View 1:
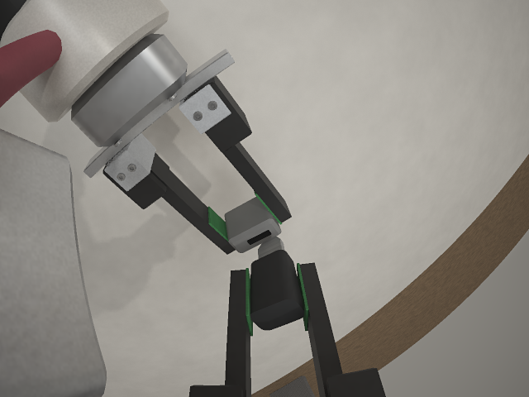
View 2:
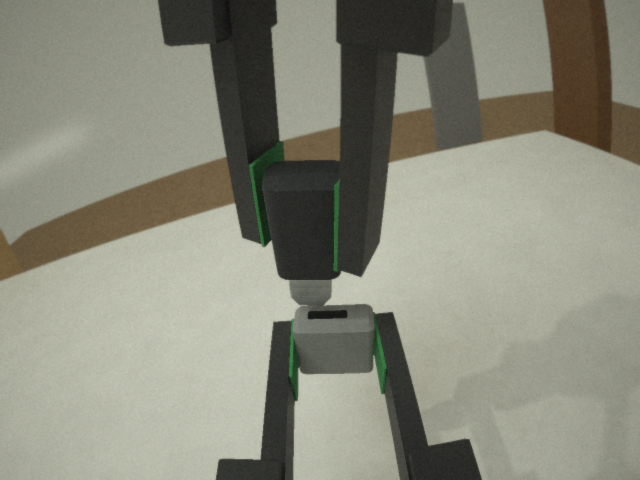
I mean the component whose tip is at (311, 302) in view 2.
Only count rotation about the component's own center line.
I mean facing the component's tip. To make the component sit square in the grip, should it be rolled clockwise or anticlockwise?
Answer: anticlockwise
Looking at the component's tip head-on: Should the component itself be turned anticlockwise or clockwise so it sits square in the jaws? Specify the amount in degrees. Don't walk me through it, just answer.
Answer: 25° anticlockwise
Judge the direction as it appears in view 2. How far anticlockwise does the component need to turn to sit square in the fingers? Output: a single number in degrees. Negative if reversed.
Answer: -25
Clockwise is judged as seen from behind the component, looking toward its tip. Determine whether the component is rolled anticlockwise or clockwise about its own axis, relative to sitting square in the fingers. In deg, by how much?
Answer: 25° anticlockwise
